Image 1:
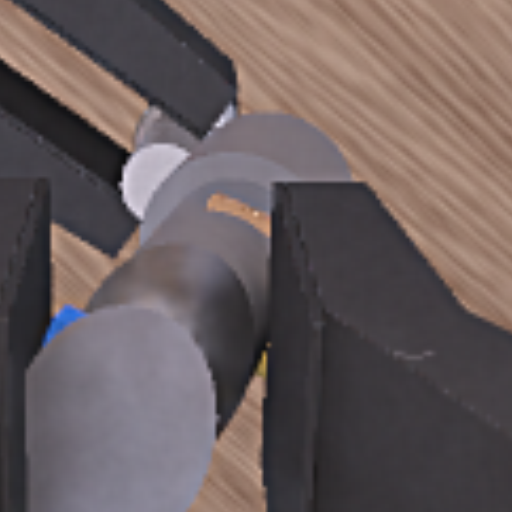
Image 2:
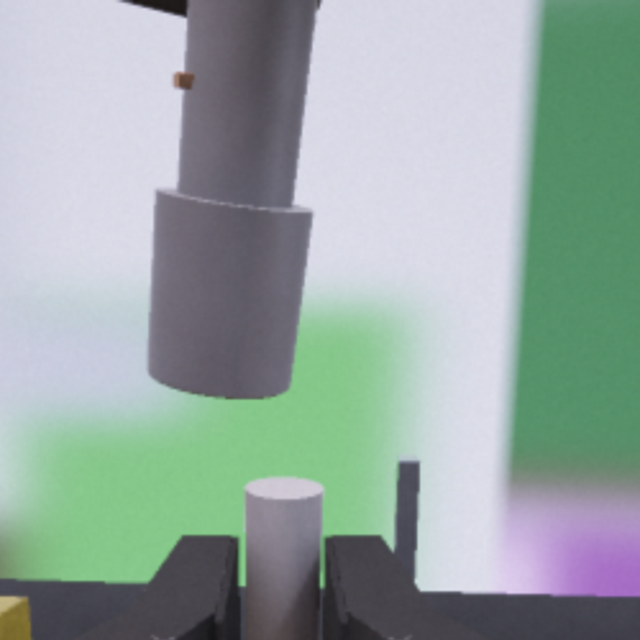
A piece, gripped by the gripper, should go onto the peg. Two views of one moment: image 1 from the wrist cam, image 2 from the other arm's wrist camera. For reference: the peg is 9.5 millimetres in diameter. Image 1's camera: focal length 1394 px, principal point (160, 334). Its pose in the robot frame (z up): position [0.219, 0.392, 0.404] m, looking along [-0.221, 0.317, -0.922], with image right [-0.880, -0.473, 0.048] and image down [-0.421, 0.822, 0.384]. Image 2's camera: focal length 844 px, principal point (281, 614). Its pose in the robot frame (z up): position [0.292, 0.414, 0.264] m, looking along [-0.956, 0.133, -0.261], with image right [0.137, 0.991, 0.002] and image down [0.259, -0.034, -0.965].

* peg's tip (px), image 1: (163, 185)
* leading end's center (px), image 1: (269, 196)
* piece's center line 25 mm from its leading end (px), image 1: (224, 264)
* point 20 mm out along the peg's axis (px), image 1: (145, 225)
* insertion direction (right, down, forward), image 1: [0.09, -0.30, 0.95]
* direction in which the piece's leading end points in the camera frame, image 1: [0.23, -0.33, 0.92]
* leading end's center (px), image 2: (219, 378)
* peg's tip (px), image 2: (284, 487)
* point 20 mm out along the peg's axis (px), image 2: (286, 311)
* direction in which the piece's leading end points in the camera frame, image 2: [-0.13, 0.86, 0.49]
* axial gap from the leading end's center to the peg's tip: 11.3 mm
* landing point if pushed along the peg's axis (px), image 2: (220, 467)
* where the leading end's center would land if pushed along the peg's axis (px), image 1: (270, 175)
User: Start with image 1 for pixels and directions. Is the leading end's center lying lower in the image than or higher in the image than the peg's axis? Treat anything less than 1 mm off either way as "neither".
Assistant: higher
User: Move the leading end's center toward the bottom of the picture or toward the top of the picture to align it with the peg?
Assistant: down
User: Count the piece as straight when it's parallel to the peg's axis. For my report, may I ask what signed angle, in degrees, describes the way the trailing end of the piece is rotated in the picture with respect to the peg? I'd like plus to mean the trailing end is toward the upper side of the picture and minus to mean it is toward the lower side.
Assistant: -2.2°
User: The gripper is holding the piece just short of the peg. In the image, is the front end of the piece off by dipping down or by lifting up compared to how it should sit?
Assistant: up
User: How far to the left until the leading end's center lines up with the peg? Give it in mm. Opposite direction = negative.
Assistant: 12.1
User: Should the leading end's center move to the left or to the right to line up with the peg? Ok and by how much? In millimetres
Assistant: 12.1 mm left
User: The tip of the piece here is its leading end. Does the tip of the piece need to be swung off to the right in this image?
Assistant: No.
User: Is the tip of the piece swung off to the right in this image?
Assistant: Yes.
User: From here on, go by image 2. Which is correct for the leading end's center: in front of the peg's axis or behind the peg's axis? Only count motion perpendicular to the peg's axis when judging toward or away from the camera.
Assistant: behind
